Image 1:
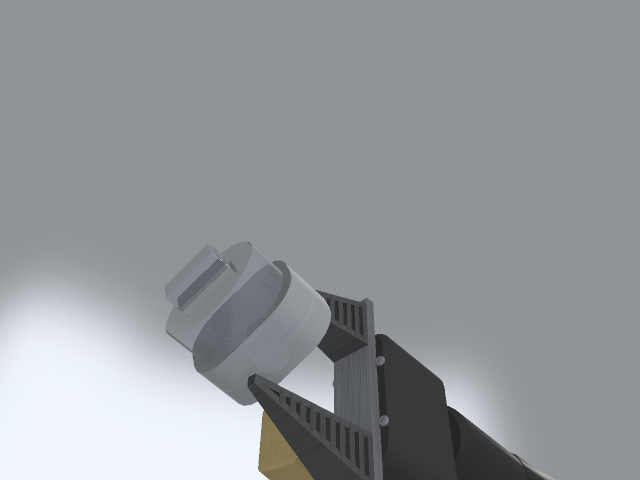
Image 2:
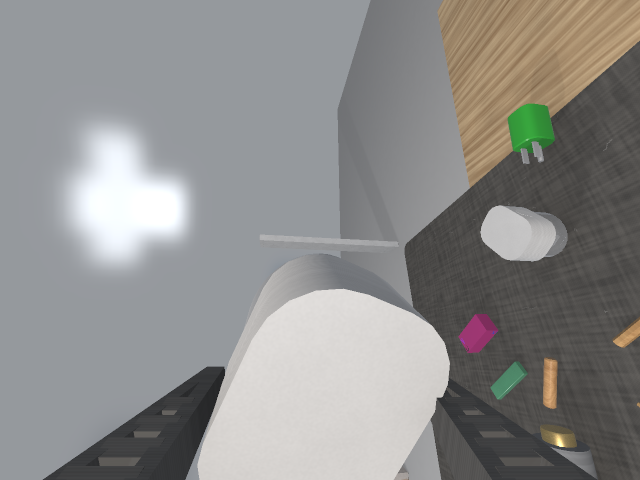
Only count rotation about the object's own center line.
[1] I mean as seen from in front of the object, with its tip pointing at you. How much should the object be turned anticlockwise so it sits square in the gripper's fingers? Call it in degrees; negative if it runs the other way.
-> -26
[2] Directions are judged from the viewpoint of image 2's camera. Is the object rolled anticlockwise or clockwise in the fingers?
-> Clockwise
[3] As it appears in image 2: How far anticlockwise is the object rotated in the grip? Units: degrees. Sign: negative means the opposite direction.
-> -26
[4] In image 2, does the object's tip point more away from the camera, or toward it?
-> Away
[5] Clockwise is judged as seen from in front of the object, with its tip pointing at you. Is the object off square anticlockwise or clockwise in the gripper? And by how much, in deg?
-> Anticlockwise, 26°
